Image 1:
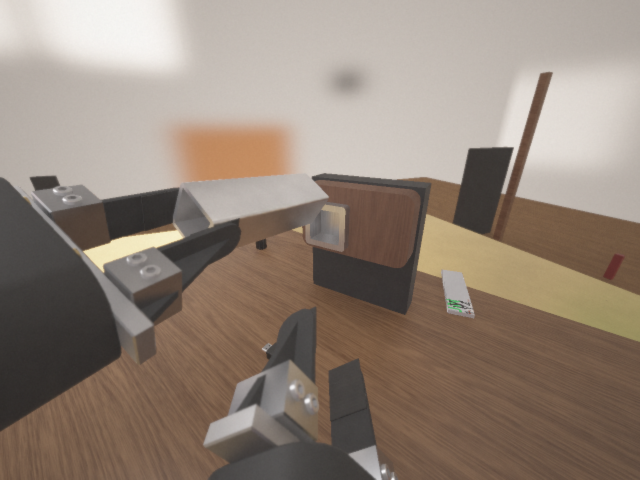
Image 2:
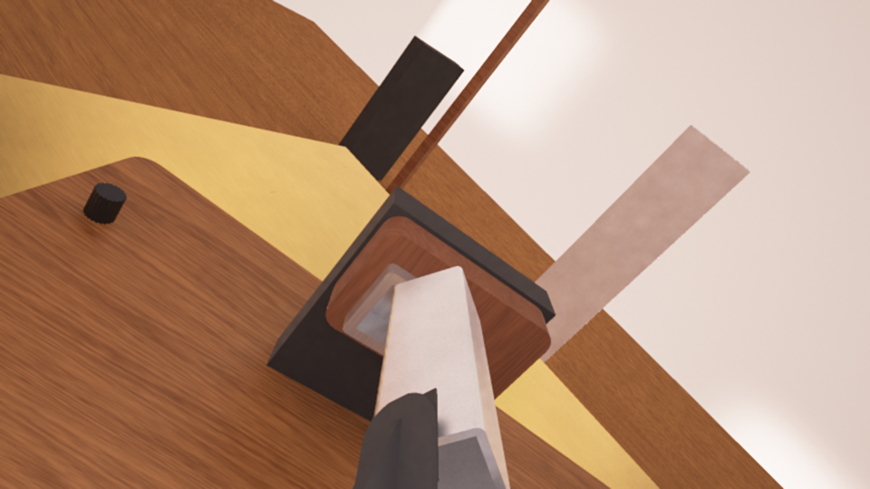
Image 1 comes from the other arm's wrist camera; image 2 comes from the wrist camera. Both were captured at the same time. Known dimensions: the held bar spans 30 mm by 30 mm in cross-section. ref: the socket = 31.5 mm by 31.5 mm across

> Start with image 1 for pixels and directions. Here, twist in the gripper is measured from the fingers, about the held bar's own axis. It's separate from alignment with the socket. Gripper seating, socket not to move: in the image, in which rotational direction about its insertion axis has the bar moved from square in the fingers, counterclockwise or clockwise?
Clockwise
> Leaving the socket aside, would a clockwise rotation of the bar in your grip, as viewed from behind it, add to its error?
Yes
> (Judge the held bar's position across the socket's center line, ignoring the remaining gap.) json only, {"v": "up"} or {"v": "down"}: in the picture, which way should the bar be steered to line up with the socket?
{"v": "down"}
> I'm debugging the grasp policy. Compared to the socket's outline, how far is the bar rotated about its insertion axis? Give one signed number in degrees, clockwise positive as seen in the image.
34°
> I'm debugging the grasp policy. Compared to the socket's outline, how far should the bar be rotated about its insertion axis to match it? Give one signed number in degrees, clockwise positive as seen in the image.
-34°
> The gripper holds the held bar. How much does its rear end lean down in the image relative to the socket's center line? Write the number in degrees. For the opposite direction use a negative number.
-6
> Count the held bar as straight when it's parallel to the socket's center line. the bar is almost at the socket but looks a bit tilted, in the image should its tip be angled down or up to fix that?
its tip should be angled up.
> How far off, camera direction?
15.0 mm too close to the camera.
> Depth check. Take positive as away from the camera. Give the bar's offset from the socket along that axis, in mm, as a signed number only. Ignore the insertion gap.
-15.0
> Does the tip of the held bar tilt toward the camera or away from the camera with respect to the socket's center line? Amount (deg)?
toward, 1 degree
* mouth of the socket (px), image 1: (324, 226)
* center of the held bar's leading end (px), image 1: (308, 198)
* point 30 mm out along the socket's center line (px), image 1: (305, 237)
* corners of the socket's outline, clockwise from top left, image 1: (309, 207), (339, 213), (338, 245), (310, 238)
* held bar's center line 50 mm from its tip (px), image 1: (261, 208)
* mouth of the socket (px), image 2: (400, 323)
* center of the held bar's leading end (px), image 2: (438, 305)
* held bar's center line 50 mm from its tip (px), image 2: (439, 374)
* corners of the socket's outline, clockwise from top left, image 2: (392, 284), (445, 318), (407, 358), (355, 328)
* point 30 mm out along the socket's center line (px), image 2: (396, 363)
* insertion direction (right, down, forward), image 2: [-0.01, -0.45, 0.90]
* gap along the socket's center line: 23.6 mm
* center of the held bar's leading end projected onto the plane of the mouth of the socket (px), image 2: (437, 278)
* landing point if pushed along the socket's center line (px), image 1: (322, 193)
